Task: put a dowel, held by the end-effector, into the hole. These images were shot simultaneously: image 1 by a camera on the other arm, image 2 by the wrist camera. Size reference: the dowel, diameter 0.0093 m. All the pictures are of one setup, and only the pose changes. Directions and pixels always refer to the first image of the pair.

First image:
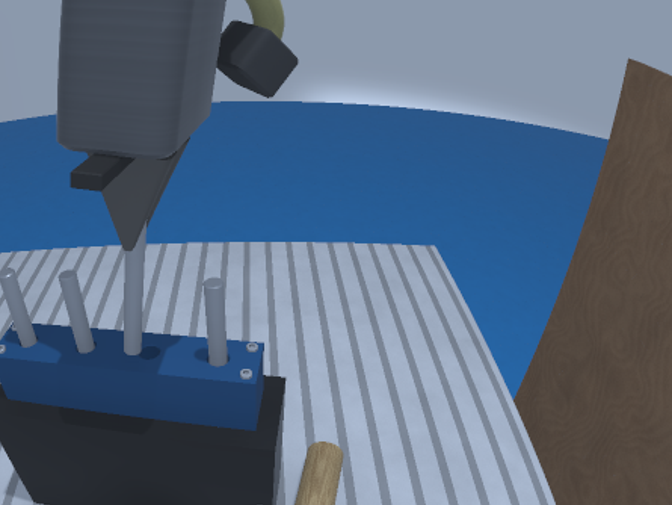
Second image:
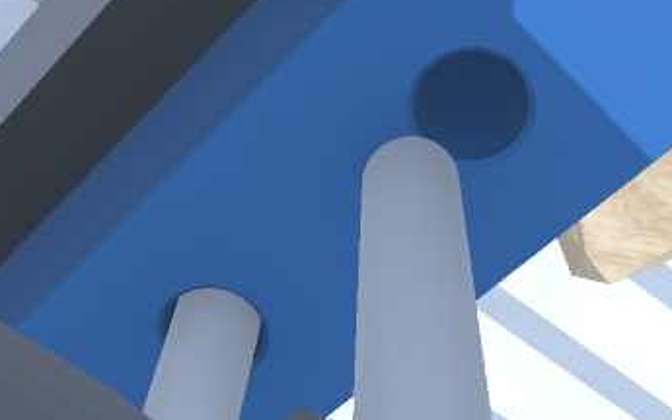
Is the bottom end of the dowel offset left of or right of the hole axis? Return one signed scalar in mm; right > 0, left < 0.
-8.6

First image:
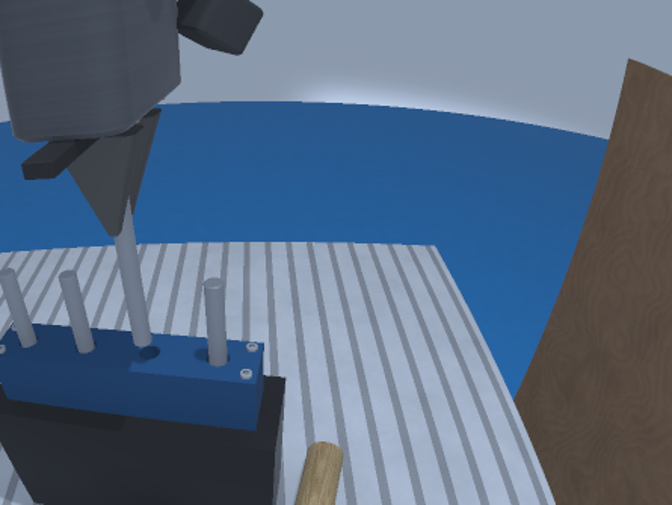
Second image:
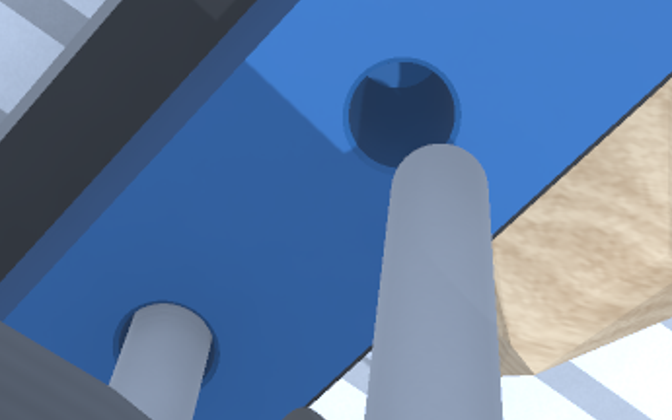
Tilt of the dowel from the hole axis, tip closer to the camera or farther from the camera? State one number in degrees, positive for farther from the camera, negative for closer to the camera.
-2
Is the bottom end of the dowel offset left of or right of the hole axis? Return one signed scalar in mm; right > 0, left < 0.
-2.2

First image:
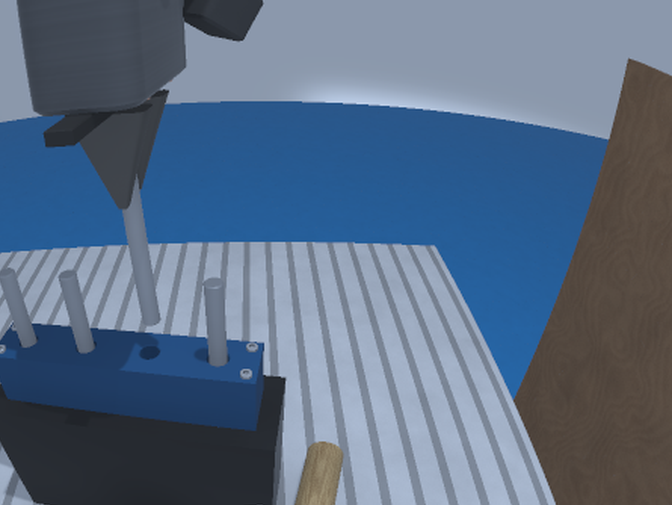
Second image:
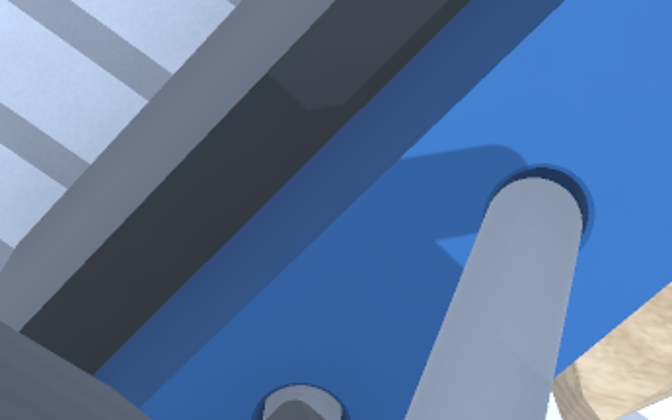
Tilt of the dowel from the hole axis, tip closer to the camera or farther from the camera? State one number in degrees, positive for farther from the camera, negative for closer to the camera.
-10
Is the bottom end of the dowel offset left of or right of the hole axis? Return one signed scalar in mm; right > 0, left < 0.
+3.9

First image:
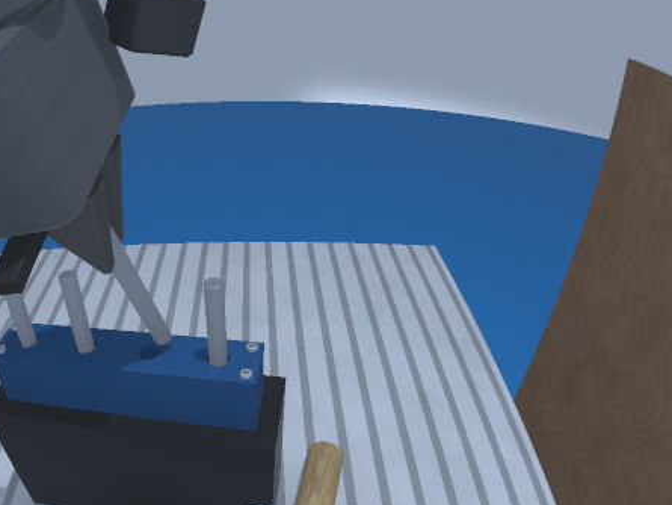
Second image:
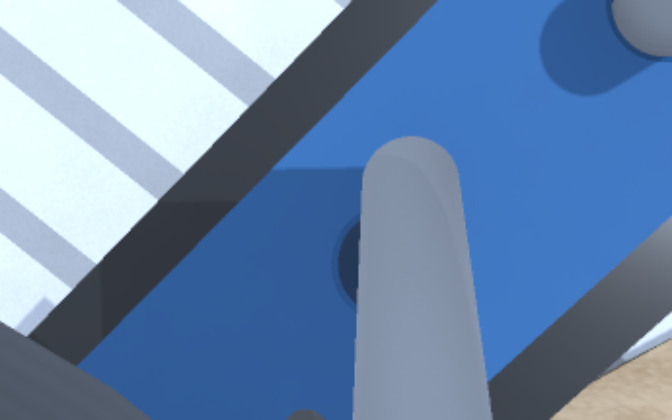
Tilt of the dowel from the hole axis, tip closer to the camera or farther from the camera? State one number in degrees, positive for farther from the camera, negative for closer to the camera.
+13
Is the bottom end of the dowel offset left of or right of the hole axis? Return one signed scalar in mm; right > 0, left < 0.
+8.5

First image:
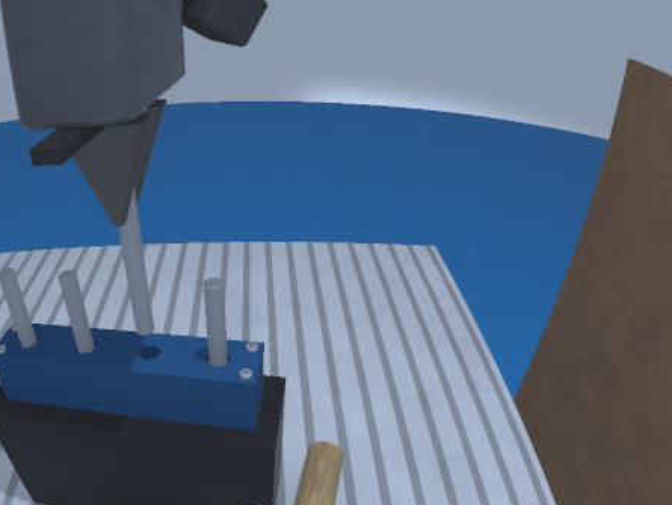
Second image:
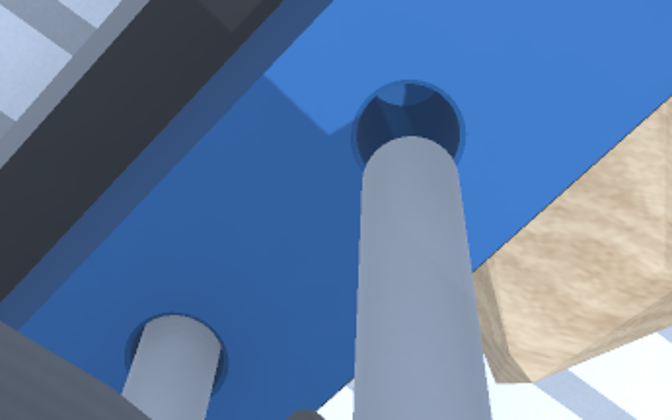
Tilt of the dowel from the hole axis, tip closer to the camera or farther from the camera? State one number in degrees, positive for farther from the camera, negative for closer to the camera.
0
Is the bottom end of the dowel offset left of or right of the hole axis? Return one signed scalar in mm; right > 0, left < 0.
0.0
